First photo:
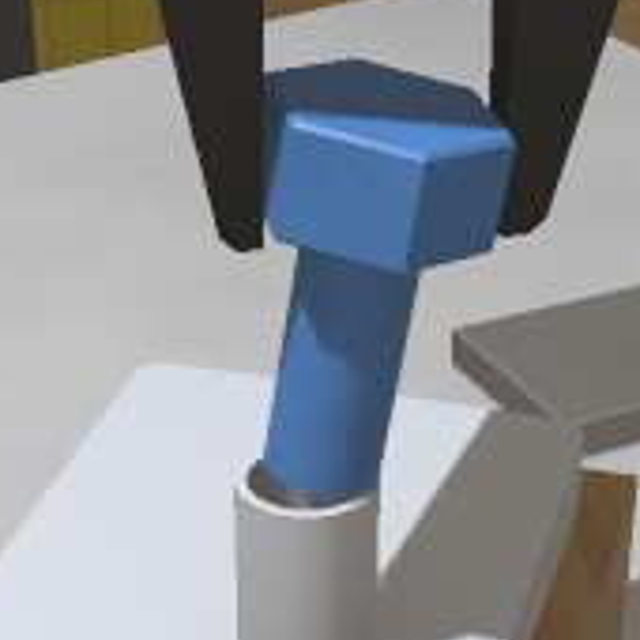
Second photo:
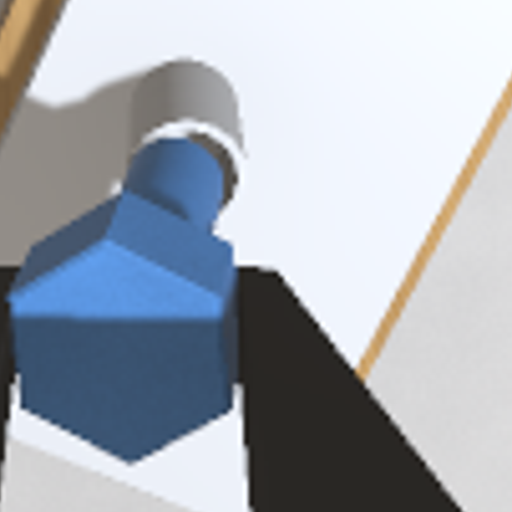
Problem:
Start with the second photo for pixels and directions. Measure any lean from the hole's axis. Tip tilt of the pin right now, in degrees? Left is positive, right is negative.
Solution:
-10°

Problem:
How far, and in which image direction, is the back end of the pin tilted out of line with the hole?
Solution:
10° to the left

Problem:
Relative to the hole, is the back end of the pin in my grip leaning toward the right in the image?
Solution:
No

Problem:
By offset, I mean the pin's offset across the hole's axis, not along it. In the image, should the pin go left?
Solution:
No
